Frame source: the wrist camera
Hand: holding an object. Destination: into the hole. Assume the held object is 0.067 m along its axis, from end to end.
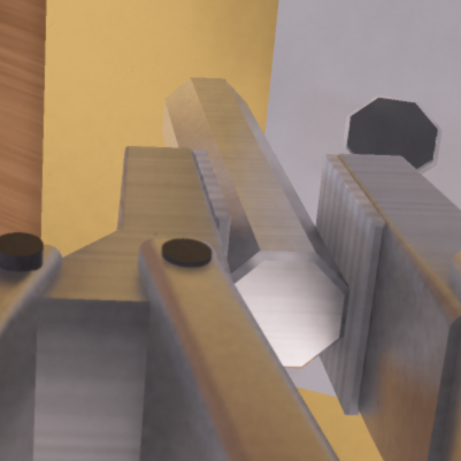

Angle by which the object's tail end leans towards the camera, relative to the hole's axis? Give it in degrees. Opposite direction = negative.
+6.9

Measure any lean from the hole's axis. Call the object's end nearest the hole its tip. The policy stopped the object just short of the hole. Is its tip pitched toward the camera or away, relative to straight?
Its tip is pitched away from the camera.

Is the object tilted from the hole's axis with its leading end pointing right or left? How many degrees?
19.3° left

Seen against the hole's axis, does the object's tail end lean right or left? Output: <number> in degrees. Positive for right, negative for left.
+19.3
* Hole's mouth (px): (391, 140)
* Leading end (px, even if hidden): (203, 115)
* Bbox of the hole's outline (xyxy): [346, 99, 437, 180]
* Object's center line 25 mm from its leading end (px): (225, 169)
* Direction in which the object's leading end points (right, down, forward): [0.00, -0.27, 0.96]
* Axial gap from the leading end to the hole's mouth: 8.6 mm
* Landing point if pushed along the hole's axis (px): (213, 100)
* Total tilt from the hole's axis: 20.5°
